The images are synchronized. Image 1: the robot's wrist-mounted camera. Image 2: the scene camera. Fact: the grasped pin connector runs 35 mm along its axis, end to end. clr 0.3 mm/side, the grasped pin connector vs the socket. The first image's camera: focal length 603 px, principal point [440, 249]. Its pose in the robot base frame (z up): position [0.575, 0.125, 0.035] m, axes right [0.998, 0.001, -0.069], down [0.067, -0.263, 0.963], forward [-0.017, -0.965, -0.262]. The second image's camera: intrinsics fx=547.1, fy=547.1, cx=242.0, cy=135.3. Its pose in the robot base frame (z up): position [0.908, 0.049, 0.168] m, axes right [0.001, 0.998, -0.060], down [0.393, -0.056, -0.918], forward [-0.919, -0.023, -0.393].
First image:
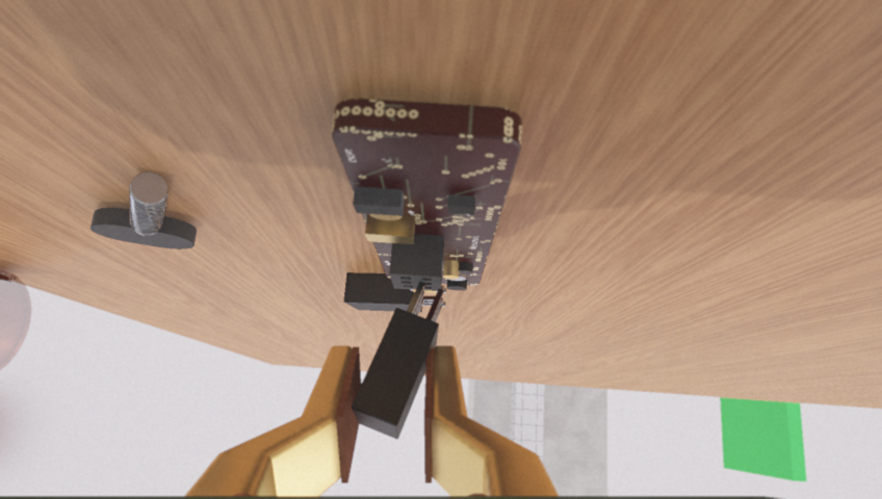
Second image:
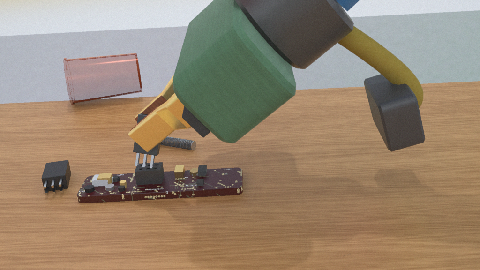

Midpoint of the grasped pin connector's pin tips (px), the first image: [431, 294]
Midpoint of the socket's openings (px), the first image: [416, 283]
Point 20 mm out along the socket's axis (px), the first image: [410, 362]
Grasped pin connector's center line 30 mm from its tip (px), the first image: [384, 403]
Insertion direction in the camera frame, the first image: [0.07, -0.96, 0.26]
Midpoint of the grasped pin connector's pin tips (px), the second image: [144, 166]
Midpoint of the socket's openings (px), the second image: [148, 166]
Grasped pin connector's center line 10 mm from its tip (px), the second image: [146, 152]
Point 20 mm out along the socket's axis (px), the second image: [144, 140]
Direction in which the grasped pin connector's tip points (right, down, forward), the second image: [-0.16, 0.98, 0.10]
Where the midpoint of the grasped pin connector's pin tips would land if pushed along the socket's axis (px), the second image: [144, 169]
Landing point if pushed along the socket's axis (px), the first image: [431, 285]

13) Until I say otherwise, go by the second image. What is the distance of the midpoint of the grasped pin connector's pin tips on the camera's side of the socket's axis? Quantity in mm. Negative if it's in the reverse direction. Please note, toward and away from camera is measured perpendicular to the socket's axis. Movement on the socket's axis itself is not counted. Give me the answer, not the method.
3.3

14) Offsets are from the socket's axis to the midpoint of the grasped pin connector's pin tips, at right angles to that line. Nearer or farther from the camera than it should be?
nearer

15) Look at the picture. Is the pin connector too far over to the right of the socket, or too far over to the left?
left

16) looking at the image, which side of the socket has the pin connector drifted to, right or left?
left

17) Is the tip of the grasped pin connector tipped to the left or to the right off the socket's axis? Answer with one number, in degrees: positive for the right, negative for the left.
-16

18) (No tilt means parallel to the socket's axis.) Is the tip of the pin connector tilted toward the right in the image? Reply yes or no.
no

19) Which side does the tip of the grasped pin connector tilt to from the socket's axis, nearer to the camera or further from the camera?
Nearer

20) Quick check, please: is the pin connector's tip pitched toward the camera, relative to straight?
Yes

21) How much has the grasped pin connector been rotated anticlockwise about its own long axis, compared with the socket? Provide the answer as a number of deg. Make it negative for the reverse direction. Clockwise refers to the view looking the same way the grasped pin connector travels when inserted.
0

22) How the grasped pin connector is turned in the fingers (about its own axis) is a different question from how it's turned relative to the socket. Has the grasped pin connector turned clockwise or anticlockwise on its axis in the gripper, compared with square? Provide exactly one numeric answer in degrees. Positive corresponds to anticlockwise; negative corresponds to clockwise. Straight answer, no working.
-3
